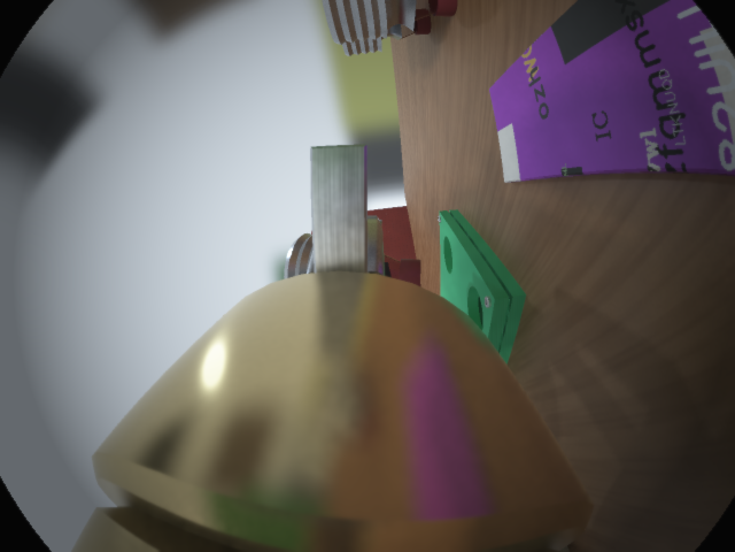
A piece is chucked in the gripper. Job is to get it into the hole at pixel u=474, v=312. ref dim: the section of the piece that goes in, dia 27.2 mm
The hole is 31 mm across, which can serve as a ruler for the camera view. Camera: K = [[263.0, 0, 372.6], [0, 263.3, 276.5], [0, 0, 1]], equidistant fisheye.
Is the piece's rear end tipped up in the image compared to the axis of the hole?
yes
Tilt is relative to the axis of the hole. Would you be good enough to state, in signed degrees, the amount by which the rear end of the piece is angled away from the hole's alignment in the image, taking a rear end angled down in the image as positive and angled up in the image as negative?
-9.2°
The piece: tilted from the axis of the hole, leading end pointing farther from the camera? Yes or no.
no
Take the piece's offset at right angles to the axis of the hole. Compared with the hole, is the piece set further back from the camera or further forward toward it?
Further back
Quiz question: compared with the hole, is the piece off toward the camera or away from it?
Away from it
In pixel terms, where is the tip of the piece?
(420, 281)
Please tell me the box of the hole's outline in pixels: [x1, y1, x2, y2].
[467, 286, 483, 338]
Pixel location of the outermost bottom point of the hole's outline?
(476, 338)
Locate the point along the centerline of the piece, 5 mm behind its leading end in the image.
(412, 280)
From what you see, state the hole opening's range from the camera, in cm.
15.8 cm
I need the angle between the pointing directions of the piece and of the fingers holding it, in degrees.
100.3°
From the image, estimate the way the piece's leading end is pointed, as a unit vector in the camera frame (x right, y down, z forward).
[0.98, 0.04, -0.17]
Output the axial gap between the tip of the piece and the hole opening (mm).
29.1 mm
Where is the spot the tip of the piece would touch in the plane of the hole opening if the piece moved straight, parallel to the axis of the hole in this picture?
(465, 276)
